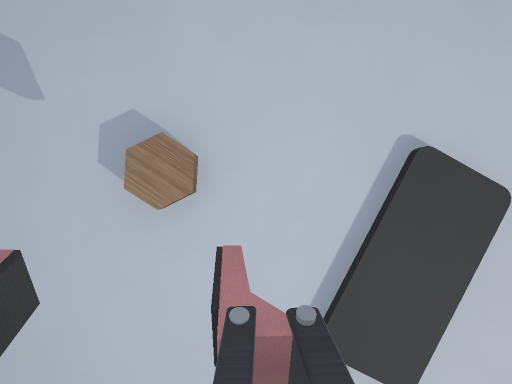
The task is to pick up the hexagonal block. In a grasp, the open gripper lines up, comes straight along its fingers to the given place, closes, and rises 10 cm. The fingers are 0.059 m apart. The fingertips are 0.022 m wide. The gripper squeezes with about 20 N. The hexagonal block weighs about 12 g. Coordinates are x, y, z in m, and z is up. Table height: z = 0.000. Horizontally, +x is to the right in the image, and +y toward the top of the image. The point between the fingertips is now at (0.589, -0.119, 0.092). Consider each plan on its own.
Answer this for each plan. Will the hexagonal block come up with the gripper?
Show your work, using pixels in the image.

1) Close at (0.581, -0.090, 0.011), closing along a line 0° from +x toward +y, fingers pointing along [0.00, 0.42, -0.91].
Open fingertips: (108, 187) and (212, 186)
Their height above the table: 0.011 m
Way in: clear.
The fingers overlap it by 0.011 m from their tips.
Width at the pads: 0.037 m
Once gripped, the pads press on it head-on.
Weight: about 12 g
Center of mass: (162, 171)
The pads can hold that.
Answer: Yes

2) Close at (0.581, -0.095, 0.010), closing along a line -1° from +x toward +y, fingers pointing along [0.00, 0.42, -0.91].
Open fingertips: (108, 194) and (211, 195)
Their height above the table: 0.010 m
Way in: clear.
The fingers overlap it by 0.010 m from their tips.
Width at the pads: 0.037 m
Once gripped, the pads press on it head-on.
Weight: about 12 g
Center of mass: (162, 171)
The pads can hold that.
Answer: Yes

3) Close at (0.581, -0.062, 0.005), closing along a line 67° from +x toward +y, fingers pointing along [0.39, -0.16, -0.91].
Open fingertips: (143, 185) and (182, 94)
Their height above the table: 0.005 m
Way in: a finger hits the hexagonal block at (124, 180).
Answer: No

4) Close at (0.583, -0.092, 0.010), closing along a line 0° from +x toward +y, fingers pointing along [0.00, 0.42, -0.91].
Open fingertips: (111, 190) and (215, 189)
Their height above the table: 0.010 m
Way in: clear.
The fingers overlap it by 0.010 m from their tips.
Width at the pads: 0.037 m
Once gripped, the pads press on it head-on.
Weight: about 12 g
Center of mass: (162, 171)
The pads can hold that.
Answer: Yes

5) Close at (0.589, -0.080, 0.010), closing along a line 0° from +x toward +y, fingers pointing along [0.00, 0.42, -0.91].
Open fingertips: (123, 170) and (225, 170)
Their height above the table: 0.010 m
Way in: clear.
The fingers overlap it by 0.013 m from their tips.
Width at the pads: 0.037 m
Once gripped, the pads press on it head-on.
Weight: about 12 g
Center of mass: (162, 171)
The pads can hold that.
Answer: Yes

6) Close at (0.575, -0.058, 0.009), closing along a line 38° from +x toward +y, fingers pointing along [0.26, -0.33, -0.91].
Open fingertips: (108, 162) and (190, 100)
Their height above the table: 0.009 m
Way in: clear.
The fingers overlap it by 0.005 m from their tips.
They meet a corner or a slope.
That's too steep for friction to hold.
Answer: No
